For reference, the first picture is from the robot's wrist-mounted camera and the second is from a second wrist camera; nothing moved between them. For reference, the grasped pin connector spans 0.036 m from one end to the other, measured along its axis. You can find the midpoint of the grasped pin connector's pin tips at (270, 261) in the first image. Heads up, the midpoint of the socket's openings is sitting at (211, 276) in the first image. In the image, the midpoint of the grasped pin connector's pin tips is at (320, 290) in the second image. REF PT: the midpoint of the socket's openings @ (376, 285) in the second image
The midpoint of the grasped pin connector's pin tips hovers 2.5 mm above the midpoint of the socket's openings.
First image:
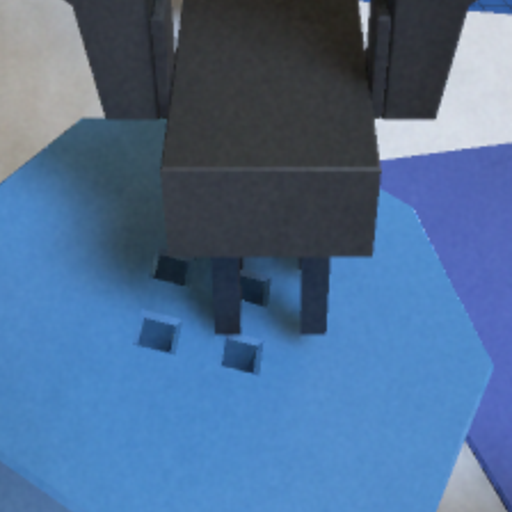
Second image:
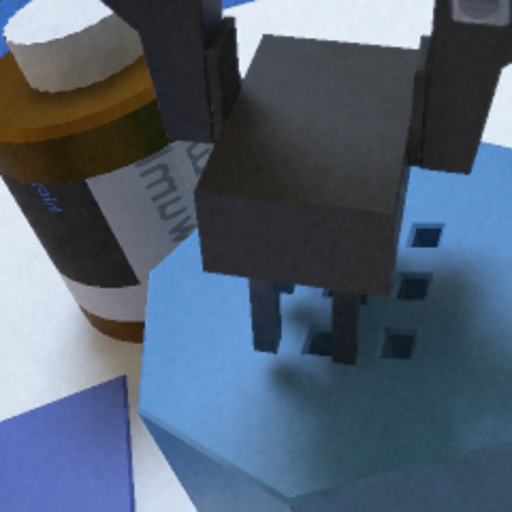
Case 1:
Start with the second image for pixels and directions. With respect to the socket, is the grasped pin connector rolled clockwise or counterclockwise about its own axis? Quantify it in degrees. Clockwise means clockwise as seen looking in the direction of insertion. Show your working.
Across its leading end, its midline runs from (273, 283) to (368, 296)
Matched to the socket, that would run from (275, 280) to (367, 300)
So it's rolled about 5° counterclockwise
Answer: 5° counterclockwise
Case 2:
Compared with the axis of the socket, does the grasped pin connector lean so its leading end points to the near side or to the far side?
far side
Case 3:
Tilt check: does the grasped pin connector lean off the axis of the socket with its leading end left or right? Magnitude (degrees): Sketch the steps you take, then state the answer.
Leading end at (320, 290)
30 mm back along its center line: (320, 147)
If it were straight, that would be at (266, 144)
The difference has a component of 50.6 px right
At about 7.02 px/mm, that's 50.6 / 7.02 = 7.2 mm
Its top leans asin(7.2 / 30) = 14° that way, so its leading end points left
Answer: 14° left
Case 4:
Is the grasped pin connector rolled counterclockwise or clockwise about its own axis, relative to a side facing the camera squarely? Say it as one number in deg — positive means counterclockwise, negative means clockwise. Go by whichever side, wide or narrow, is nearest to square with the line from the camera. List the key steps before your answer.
Across its leading end, its midline runs from (273, 283) to (368, 296)
Square to the camera, that would run from (272, 290) to (368, 290)
So it's rolled about 10° clockwise
Answer: -10
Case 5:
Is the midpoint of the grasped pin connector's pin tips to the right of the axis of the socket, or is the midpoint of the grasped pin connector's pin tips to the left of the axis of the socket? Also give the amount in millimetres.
8.9 mm left
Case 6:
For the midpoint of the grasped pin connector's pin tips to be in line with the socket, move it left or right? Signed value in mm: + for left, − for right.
-8.9
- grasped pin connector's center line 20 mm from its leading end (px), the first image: (270, 164)
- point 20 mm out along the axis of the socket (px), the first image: (245, 185)
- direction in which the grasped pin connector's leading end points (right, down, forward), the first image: [0.00, 0.78, 0.63]
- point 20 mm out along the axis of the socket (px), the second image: (347, 192)
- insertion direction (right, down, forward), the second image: [0.26, 0.79, 0.55]
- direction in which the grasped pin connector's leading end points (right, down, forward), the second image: [0.00, 0.78, 0.63]
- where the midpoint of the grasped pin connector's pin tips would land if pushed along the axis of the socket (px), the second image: (324, 300)
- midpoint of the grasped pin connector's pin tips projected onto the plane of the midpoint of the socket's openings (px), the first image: (266, 271)
